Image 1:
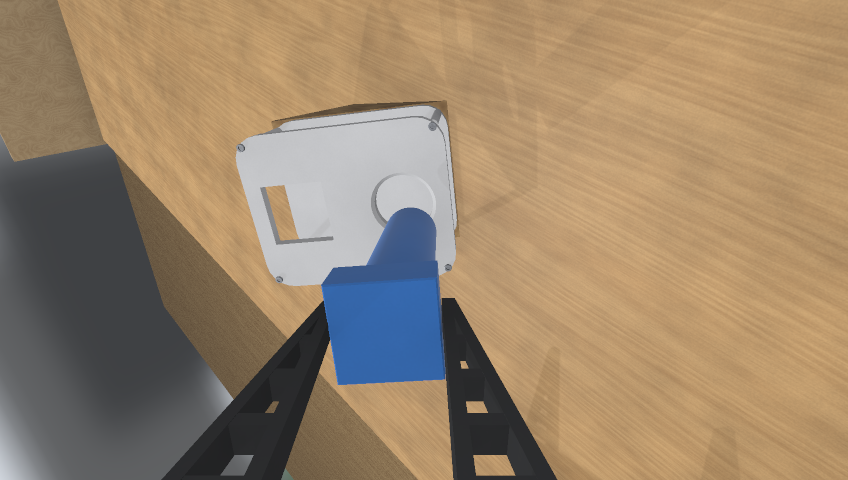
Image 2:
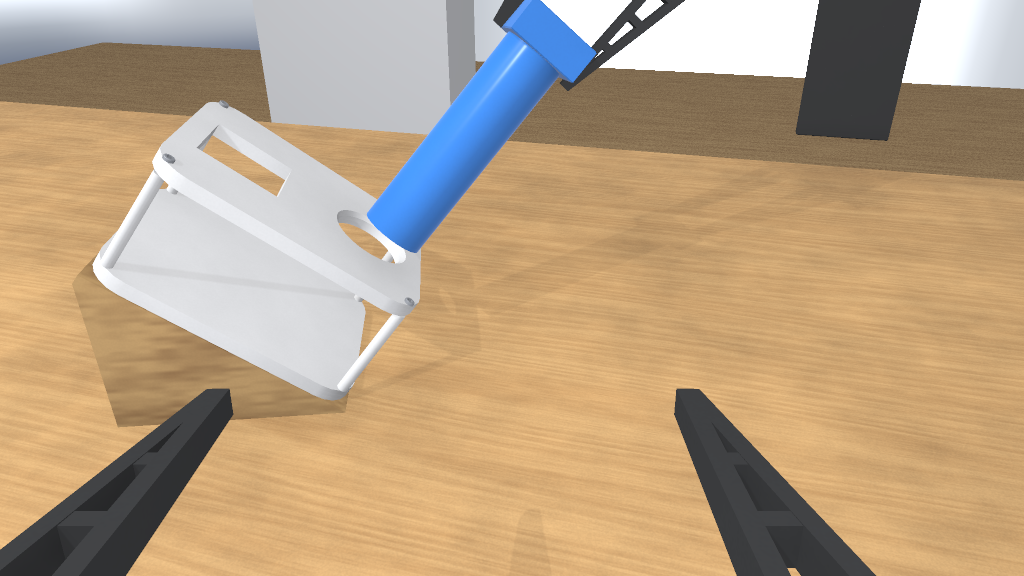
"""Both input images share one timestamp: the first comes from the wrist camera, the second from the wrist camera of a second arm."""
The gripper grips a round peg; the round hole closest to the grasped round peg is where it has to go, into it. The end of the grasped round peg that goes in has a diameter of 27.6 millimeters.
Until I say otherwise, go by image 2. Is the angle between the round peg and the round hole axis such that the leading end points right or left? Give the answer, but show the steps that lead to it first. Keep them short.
Leading end at [392, 232]
50 mm back along its center line: [463, 142]
If it were straight, that would be at [459, 142]
The difference has a component of 4.0 px right
At about 2.41 px/mm, that's 4.0 / 2.41 = 1.7 mm
Its rear end leans asin(1.7 / 50) = 2° that way, so its leading end points left
Answer: left
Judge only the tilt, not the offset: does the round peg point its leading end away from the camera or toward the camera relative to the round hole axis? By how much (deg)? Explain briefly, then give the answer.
If it were straight, the round peg would be seen about 69° from end-on
It's seen about 77° from end-on
Its rear end leans 77 - 69 = 8° away from the camera, so its leading end points toward the camera
Answer: toward, 8°
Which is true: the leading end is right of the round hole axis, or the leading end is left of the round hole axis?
right
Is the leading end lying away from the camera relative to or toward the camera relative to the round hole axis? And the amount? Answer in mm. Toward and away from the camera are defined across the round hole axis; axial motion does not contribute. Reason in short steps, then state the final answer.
Image 2: leading end at [392, 232], round hole at [372, 236]
Image 1: leading end at [411, 232], round hole at [403, 204]
Let g be the gap along the axis, d the offset away from image 2's camera, and s the offset to the right in image 2
s ≈ 6.2 mm
In image 2 it looks 6.6 mm out along the axis: 0.93 g + 0.37 d = 6.6
In image 1 it looks 12.4 mm out along the axis: 0.35 g - 0.9 d - 0.27 s = 12.4
Solving: g = 11.5 mm, d = -11.2 mm
Answer: toward, 11.2 mm
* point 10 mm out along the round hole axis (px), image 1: [401, 210]
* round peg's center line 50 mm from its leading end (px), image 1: [403, 262]
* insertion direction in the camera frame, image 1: [0.08, -0.41, 0.91]
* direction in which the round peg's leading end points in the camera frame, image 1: [0.04, -0.28, 0.96]
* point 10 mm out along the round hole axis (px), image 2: [384, 219]
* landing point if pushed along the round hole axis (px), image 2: [378, 252]
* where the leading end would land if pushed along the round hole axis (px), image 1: [413, 224]
